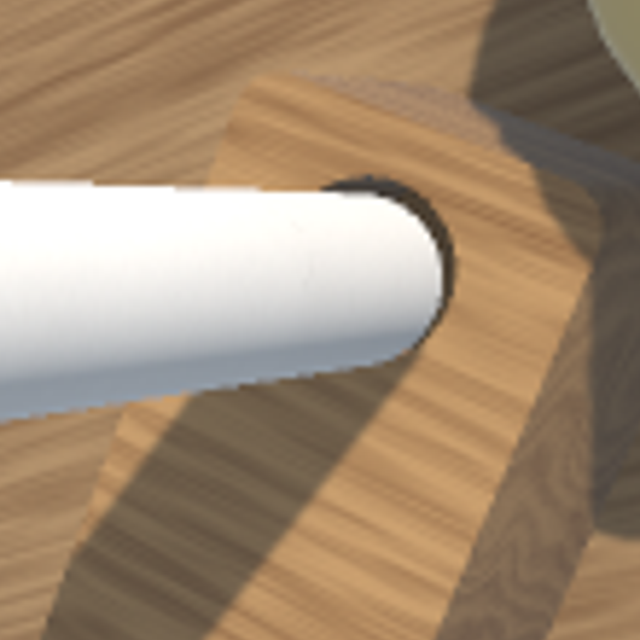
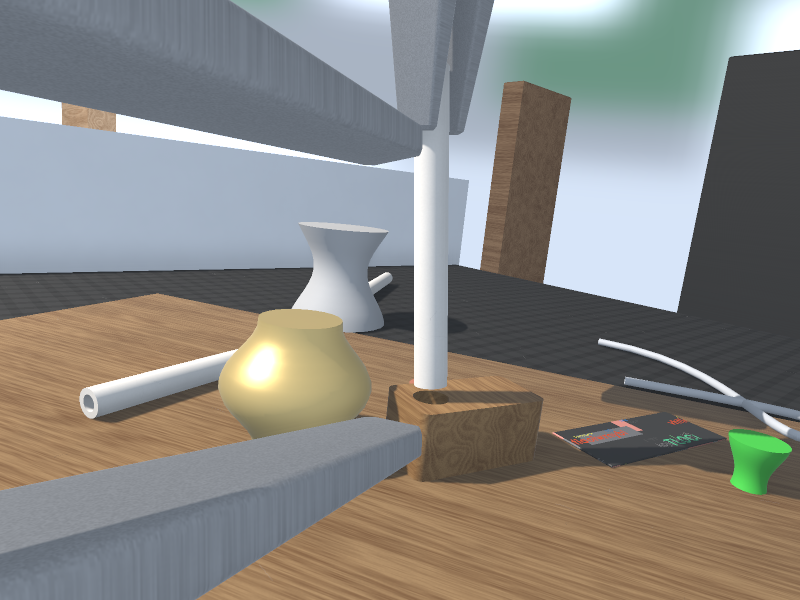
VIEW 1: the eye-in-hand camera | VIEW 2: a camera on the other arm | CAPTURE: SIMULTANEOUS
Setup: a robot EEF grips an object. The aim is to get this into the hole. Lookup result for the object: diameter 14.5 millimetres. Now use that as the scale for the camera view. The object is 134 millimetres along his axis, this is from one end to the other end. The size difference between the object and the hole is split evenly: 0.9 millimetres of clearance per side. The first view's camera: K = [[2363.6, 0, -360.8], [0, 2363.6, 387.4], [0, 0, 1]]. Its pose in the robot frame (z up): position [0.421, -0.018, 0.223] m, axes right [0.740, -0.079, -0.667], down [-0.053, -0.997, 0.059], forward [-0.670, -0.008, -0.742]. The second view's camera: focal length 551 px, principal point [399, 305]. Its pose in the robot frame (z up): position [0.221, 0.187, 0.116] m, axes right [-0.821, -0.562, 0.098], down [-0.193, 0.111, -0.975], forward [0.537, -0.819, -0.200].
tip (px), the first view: [354, 280]
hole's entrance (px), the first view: [364, 270]
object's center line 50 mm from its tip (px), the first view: [113, 294]
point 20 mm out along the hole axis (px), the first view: [254, 275]
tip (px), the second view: [430, 384]
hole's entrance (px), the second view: [431, 397]
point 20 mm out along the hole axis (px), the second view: [436, 353]
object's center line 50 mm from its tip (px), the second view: [431, 270]
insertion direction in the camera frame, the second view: [-0.10, 0.97, 0.20]
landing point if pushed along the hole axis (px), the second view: [429, 395]
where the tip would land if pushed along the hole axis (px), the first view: [381, 278]
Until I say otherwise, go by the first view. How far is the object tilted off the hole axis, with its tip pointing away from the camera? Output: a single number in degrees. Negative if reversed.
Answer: 7
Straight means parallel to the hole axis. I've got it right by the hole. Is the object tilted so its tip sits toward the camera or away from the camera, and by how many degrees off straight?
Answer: Tip away from the camera, 7°
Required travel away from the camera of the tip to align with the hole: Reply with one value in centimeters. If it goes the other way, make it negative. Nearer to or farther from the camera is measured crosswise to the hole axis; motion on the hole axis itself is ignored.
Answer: 0.15
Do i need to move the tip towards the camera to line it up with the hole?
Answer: no
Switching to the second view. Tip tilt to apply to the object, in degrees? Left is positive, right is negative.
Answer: +6°
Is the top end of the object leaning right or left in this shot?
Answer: Left.
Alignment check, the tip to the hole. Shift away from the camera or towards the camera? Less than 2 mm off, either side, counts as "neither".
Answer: neither
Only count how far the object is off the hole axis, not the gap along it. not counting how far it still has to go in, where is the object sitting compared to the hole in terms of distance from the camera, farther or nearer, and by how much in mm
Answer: farther, 1.5 mm
